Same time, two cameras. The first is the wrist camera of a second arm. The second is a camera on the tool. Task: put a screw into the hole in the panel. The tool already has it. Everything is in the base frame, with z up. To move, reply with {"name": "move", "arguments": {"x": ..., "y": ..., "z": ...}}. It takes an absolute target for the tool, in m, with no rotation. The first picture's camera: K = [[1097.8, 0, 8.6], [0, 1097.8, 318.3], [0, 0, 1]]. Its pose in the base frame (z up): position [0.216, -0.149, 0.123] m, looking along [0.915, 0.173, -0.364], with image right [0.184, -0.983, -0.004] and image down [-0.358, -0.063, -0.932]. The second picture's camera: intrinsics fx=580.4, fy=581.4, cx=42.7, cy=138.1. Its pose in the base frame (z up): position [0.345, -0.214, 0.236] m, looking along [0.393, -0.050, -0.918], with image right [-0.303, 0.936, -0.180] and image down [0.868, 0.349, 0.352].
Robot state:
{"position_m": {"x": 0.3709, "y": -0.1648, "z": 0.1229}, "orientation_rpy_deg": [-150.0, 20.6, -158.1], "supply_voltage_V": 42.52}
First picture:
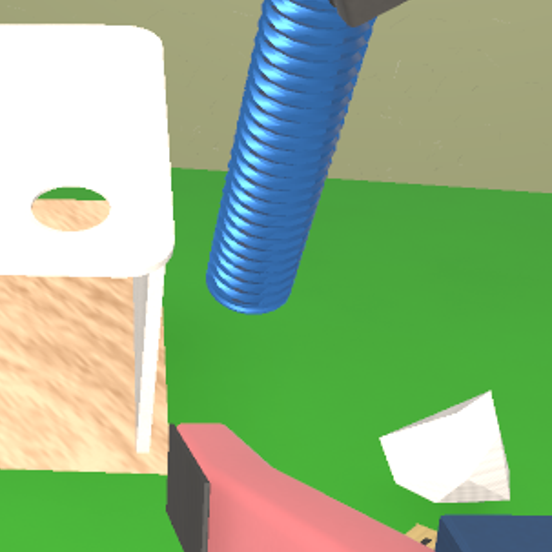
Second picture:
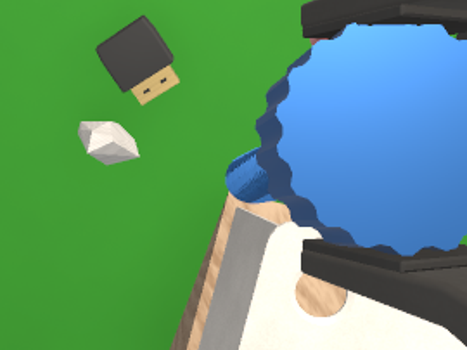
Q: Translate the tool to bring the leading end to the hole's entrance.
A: {"name": "move", "arguments": {"x": 0.3969, "y": -0.1288, "z": 0.1293}}
